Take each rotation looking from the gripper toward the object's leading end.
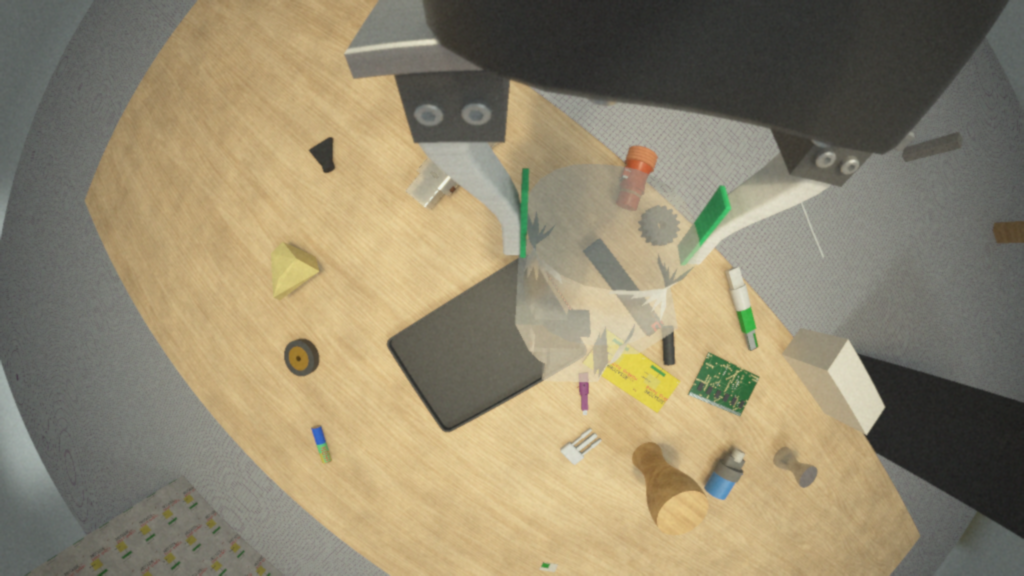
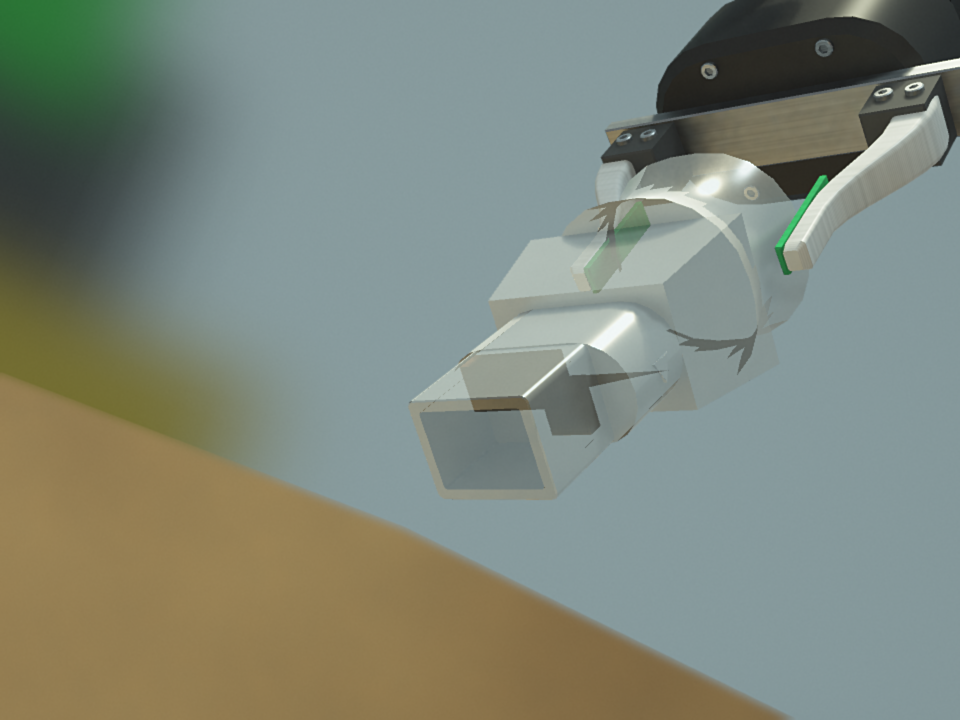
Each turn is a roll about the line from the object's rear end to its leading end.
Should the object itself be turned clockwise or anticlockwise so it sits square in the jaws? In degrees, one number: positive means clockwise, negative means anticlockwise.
0
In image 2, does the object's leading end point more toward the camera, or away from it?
toward
